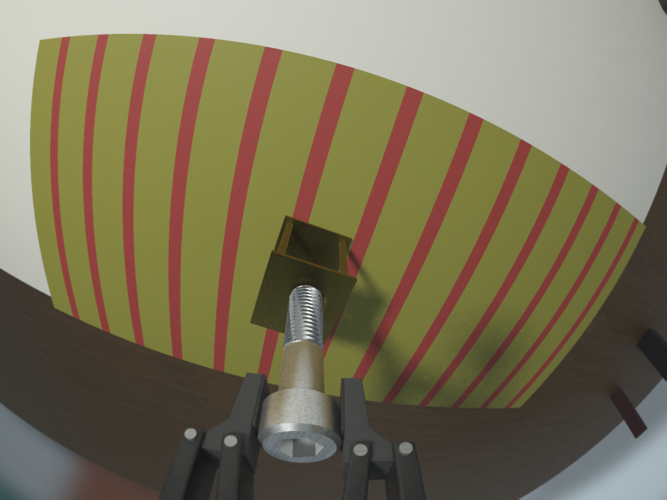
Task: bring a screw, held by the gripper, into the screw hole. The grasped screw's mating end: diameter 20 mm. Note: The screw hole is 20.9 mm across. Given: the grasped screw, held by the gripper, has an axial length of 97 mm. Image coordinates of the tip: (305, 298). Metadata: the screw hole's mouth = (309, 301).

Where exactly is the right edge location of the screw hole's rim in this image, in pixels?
(326, 303)

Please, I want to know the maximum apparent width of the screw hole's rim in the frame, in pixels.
34

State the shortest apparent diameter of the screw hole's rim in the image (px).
27

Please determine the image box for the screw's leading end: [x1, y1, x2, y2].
[290, 285, 321, 310]

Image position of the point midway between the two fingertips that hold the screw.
(304, 390)

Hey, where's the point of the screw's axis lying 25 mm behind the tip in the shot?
(304, 324)

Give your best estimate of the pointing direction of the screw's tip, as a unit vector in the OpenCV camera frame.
[-0.05, -0.44, 0.90]

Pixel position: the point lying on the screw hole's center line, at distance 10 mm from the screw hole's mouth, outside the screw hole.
(308, 311)

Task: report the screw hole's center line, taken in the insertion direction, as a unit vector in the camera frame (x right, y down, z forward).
[-0.02, -0.46, 0.89]

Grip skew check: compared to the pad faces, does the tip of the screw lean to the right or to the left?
Left

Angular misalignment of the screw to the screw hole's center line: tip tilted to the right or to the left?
Left

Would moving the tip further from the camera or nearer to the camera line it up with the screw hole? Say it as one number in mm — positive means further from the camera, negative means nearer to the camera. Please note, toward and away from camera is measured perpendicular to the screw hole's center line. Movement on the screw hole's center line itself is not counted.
4.3

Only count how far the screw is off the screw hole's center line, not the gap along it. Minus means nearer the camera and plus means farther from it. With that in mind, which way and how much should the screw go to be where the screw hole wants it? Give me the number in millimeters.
+4.3 mm

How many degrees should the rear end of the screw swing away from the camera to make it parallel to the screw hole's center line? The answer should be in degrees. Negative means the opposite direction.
1

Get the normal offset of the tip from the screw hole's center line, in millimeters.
5.1
